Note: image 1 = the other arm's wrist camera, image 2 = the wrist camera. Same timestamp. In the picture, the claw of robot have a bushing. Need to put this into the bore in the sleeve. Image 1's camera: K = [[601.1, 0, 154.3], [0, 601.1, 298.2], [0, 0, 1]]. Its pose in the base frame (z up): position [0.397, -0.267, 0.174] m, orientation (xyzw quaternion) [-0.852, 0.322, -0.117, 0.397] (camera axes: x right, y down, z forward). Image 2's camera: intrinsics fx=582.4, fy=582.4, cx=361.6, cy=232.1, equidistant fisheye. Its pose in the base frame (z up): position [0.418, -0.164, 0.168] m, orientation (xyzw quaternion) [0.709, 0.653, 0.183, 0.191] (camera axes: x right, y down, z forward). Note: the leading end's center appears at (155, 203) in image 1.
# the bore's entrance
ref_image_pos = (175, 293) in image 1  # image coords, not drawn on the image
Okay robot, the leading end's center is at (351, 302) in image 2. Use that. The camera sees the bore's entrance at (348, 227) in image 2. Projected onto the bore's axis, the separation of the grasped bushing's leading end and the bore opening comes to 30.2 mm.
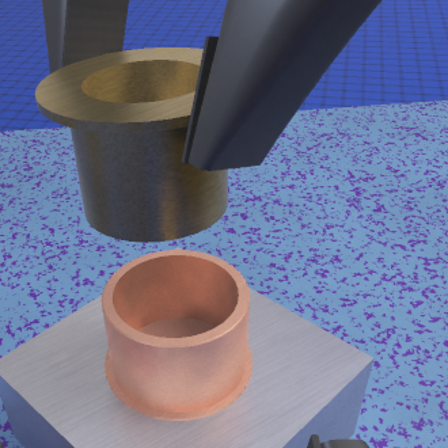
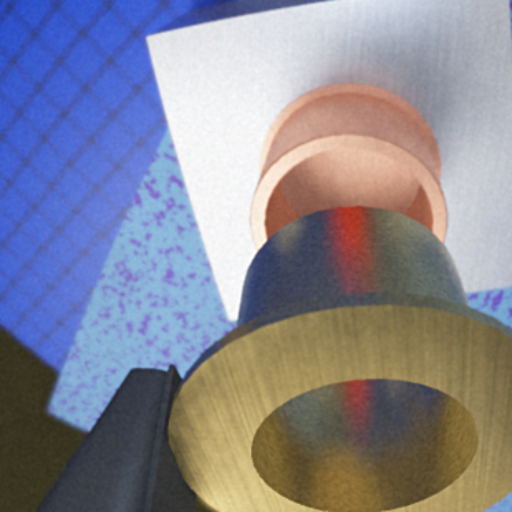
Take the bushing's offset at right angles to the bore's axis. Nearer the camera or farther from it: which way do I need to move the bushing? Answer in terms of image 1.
Farther from it.
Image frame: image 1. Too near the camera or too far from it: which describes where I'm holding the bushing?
Too near the camera.
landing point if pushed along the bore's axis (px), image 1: (162, 297)
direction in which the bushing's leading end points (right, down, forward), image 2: [-0.07, -0.53, 0.85]
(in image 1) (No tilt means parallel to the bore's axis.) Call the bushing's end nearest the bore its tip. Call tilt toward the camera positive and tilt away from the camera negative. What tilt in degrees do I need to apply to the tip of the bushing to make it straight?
-3°
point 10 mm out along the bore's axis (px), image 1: (173, 264)
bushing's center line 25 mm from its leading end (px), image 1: (147, 101)
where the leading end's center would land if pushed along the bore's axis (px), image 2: (352, 210)
